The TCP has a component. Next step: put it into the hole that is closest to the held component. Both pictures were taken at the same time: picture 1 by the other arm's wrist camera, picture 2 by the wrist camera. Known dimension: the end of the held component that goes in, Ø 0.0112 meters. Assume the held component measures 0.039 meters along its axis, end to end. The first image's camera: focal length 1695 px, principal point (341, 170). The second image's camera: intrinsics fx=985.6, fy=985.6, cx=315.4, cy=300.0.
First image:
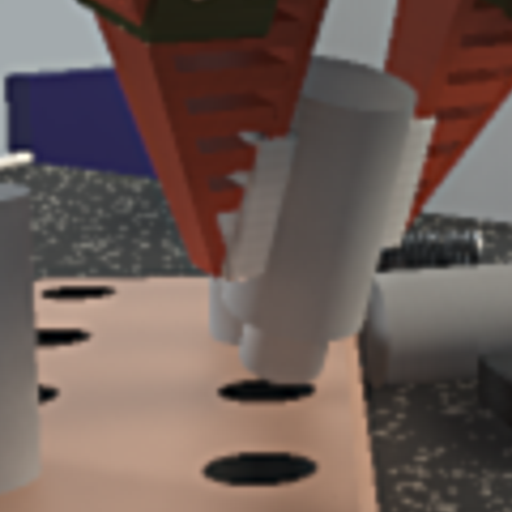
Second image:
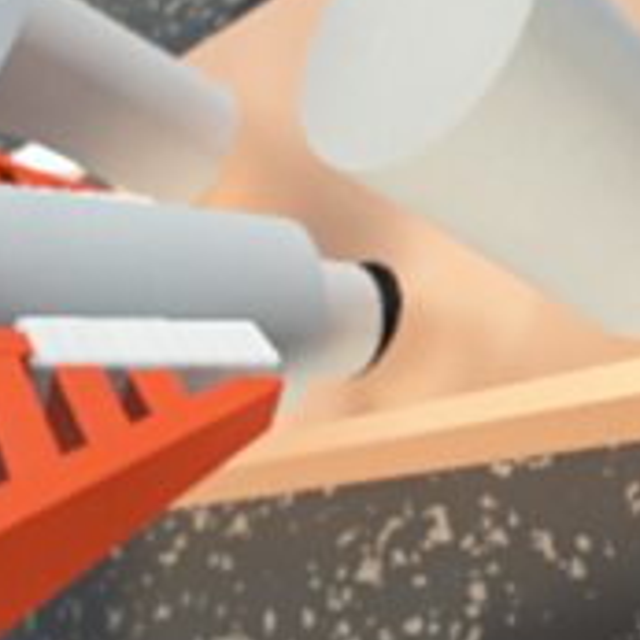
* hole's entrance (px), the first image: (266, 390)
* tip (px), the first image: (280, 363)
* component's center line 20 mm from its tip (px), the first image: (311, 225)
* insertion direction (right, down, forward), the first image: [0.02, 0.99, 0.13]
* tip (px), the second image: (349, 321)
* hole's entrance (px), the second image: (354, 319)
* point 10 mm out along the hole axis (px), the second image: (283, 285)
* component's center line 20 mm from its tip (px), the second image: (156, 310)
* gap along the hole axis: 2.9 mm
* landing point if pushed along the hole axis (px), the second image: (370, 330)
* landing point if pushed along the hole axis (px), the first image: (280, 385)
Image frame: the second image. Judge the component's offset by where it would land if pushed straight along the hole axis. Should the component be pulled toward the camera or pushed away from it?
pushed
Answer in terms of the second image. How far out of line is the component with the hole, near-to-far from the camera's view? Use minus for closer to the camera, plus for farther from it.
-2.8 mm
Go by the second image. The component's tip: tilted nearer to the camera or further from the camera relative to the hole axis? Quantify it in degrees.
6° nearer
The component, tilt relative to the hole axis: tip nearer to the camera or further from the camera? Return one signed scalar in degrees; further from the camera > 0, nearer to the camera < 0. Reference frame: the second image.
-6
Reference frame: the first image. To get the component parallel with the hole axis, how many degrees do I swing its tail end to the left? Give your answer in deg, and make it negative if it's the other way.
12
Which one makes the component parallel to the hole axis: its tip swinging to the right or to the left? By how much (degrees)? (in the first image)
12° right
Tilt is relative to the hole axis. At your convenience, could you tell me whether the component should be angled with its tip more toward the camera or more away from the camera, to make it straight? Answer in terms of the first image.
Toward
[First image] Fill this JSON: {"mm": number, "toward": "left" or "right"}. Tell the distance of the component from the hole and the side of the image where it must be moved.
{"mm": 1.8, "toward": "left"}
